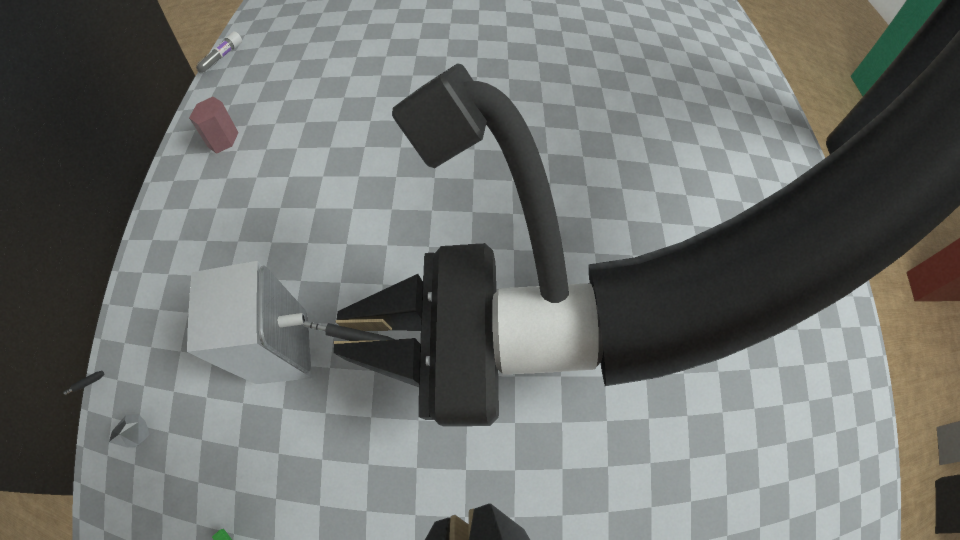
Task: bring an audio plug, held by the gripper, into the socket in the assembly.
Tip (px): (304, 323)
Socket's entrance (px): (303, 318)
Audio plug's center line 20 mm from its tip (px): (337, 331)
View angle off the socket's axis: 73°
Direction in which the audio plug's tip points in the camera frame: [-0.98, -0.20, -0.08]
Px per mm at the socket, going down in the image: 1.8
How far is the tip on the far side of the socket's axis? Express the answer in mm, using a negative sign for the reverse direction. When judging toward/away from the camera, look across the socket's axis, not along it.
-2.4
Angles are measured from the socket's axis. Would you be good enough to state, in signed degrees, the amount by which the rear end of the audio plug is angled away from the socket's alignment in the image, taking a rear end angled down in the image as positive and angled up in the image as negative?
+20°
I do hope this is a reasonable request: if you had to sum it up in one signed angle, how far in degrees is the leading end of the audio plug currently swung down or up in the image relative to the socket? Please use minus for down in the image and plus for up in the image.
+20°
